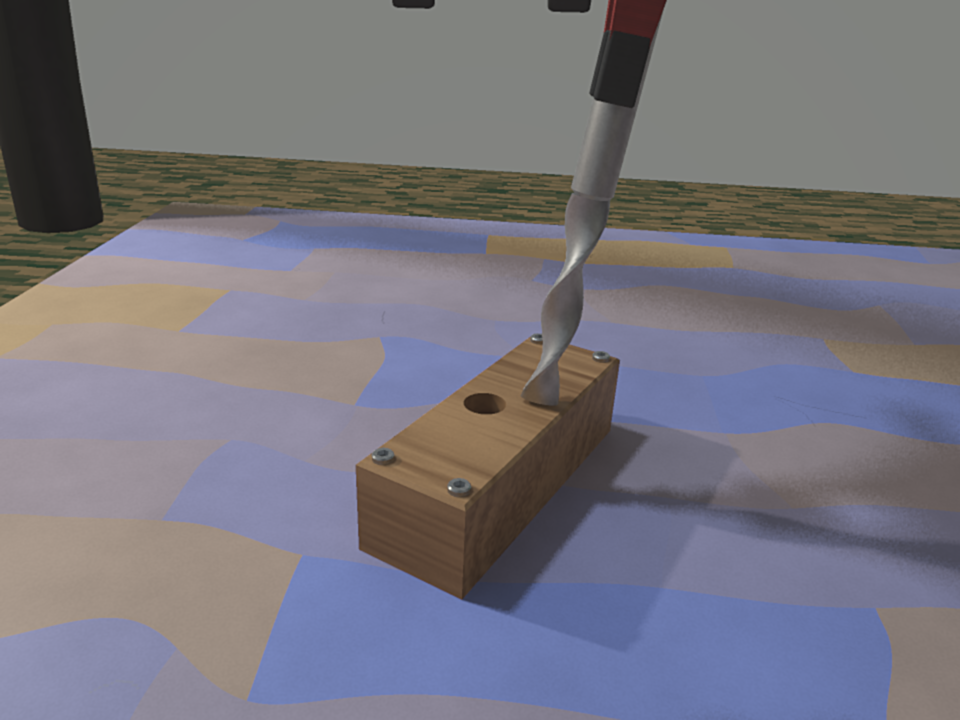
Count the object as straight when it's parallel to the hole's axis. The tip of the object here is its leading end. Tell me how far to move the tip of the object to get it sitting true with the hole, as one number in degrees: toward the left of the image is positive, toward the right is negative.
-9°
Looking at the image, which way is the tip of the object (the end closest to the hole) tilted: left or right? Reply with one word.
left
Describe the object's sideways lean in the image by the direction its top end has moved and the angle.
Right, 9°
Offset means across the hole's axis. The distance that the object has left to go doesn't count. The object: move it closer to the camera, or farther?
Closer
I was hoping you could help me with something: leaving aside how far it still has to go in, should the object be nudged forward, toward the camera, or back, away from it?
forward
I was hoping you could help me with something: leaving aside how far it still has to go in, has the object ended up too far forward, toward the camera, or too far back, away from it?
back
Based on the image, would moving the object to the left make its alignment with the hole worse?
No
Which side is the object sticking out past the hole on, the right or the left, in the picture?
right
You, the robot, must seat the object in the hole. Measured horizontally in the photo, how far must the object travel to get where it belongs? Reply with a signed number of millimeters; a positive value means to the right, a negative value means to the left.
-17.4 mm
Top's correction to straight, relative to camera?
4° toward the camera.
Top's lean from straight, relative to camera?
4° away from the camera.
